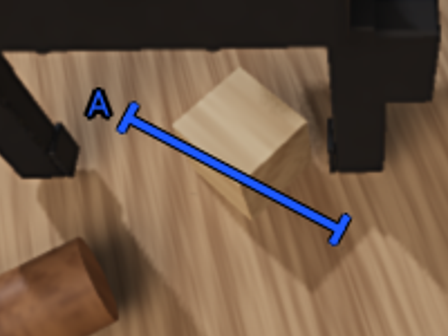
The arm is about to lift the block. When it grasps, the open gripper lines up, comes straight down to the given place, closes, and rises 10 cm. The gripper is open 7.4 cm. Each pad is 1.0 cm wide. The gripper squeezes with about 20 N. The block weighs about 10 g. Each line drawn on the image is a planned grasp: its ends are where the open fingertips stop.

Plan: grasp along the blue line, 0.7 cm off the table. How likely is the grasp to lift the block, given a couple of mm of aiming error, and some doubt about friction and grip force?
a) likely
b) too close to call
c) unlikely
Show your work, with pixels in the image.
Open fingertips: [127, 117] and [339, 229]
Way in: clear.
The fingers overlap it by 1.9 cm from their tips.
Width at the pads: 2.8 cm
Once gripped, the pads press on it about 5° from head-on.
Weight: about 10 g
Center of mass: [246, 144], 0.9 cm horizontally from the middle of where it's gripped
The pads can hold that.
Answer: a
